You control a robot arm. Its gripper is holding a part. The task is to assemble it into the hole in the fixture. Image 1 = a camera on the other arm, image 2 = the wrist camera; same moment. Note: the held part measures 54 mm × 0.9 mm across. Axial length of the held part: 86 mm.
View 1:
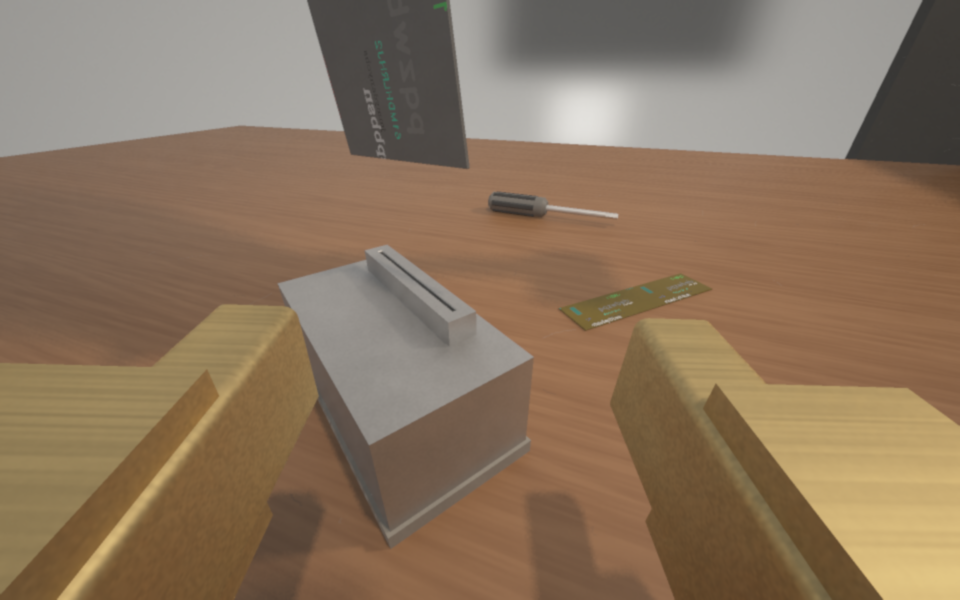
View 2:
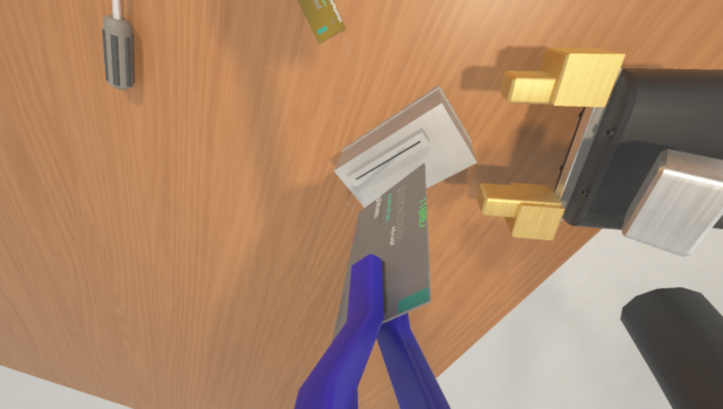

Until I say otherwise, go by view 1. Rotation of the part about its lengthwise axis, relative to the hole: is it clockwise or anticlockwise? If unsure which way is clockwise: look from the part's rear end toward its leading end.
anticlockwise
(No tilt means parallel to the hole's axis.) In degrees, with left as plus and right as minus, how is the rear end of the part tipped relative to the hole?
+6°
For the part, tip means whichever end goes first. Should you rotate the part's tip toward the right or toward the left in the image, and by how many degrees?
Toward the left, 6°
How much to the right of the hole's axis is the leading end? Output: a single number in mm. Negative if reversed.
0
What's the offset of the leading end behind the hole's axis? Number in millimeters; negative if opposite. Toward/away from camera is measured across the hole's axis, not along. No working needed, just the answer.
-5
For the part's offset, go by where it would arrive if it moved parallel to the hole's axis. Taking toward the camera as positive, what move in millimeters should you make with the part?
-5 mm
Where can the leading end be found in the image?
[401, 160]
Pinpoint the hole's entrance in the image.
[412, 276]
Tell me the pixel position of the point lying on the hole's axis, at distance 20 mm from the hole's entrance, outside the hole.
[406, 221]
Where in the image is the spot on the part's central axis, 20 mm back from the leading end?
[383, 79]
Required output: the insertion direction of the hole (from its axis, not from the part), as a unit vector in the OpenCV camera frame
[0.00, 0.85, 0.52]
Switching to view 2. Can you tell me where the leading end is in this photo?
[389, 189]
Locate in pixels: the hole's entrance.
[386, 161]
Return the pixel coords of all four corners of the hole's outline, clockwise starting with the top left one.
[356, 178], [418, 141], [419, 143], [357, 179]
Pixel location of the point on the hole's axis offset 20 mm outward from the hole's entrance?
[383, 175]
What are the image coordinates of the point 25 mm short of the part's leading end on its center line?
[386, 218]
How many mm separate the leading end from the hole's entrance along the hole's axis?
40 mm
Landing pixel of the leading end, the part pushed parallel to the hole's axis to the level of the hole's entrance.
[394, 160]
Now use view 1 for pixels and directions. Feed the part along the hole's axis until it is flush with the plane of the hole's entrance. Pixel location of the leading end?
[414, 283]
